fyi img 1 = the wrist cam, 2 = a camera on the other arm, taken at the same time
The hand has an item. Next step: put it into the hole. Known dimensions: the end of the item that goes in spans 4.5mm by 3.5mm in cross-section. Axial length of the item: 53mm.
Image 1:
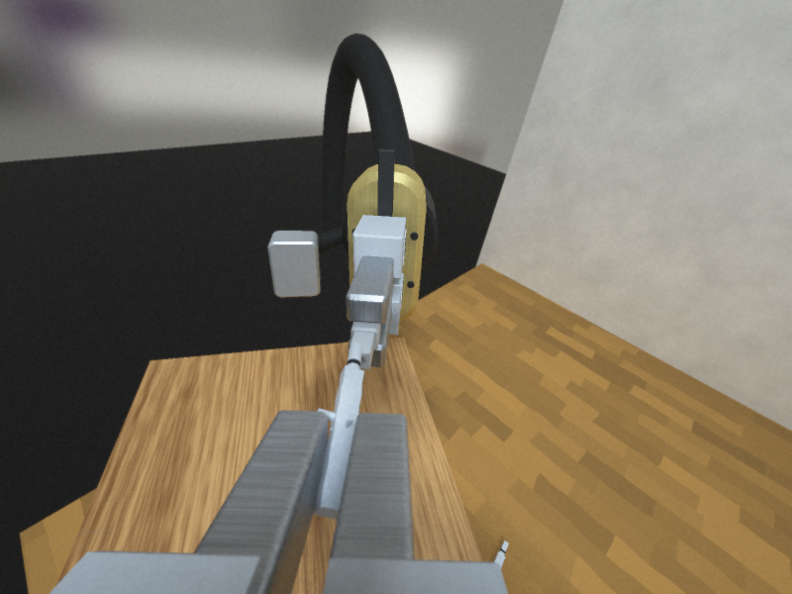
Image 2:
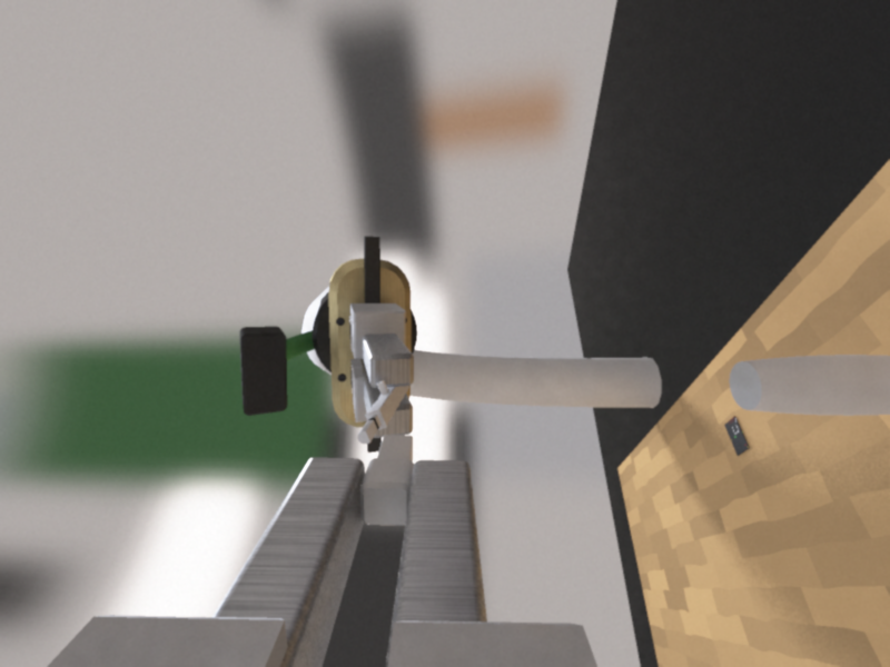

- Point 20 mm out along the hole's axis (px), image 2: [405, 415]
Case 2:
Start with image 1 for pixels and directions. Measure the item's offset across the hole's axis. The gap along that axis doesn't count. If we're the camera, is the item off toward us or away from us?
toward us
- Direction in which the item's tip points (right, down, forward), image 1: [0.01, -0.59, 0.81]
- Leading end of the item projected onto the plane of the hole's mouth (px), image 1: [358, 338]
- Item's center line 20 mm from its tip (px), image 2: [382, 411]
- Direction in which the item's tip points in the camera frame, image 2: [-0.10, 0.19, -0.98]
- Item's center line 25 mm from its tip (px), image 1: [346, 407]
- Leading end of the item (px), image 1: [356, 346]
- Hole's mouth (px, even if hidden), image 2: [398, 447]
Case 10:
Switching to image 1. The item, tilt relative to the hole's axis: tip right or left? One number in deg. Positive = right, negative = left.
-4.4
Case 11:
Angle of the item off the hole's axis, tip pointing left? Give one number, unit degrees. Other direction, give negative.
4.4
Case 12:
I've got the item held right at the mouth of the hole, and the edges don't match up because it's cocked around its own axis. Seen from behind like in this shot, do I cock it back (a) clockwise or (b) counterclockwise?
b
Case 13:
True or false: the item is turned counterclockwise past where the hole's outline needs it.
False
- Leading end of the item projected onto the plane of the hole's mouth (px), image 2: [360, 446]
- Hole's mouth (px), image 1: [359, 361]
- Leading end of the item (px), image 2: [364, 437]
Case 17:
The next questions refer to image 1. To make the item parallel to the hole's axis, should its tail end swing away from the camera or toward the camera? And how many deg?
Toward, 5.2°
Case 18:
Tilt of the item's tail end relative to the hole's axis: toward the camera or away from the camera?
Away
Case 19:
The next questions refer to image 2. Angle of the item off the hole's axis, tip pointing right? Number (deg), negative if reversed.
-6.6
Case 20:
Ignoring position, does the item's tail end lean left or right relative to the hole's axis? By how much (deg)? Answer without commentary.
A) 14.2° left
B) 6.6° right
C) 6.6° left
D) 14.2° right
B
